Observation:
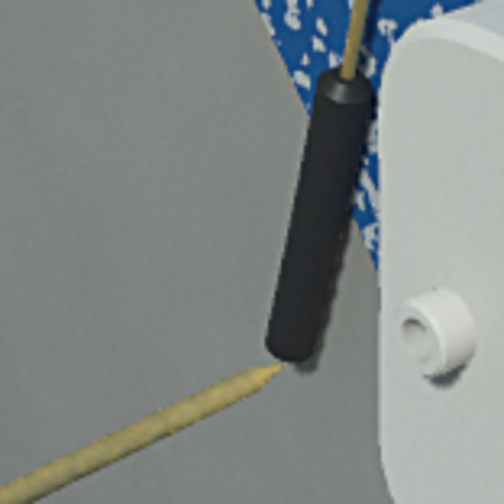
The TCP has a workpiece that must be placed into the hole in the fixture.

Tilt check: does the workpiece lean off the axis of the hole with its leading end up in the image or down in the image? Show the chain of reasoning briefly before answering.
Leading end at [282, 364]
20 mm back along its center line: [99, 454]
If it were straight, that would be at [97, 443]
The difference has a component of 11.0 px down in the image
At about 11.83 px/mm, that's 11.0 / 11.83 = 0.9 mm
Its rear end leans asin(0.9 / 20) = 3° that way, so its leading end points up in the image
Final answer: Up
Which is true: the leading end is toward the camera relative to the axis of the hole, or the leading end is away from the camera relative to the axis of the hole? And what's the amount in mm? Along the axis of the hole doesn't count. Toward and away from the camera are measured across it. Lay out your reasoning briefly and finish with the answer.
Leading end at [282, 364], hole at [416, 340]
Gap along the axis ≈ 13.5 mm
Pushed straight in, it lands at [394, 316]
Its miss has a component of 11.3 px away from the camera
Scale that way ≈ 6.05 px/mm
Offset = 11.3 / 6.05 = 1.9 mm
Final answer: 1.9 mm away
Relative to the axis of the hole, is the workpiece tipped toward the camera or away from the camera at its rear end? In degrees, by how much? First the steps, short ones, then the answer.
Leading end at [282, 364]
20 mm back along its center line: [99, 454]
If it were straight, that would be at [97, 443]
The difference has a component of 1.7 px away from the camera
At about 4.8 px/mm, that's 1.7 / 4.8 = 0.4 mm
Its rear end leans asin(0.4 / 20) = 1° that way, so its leading end points toward the camera
Final answer: 1 deg away
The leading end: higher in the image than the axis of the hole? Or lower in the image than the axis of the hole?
Higher
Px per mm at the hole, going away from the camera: 6.1
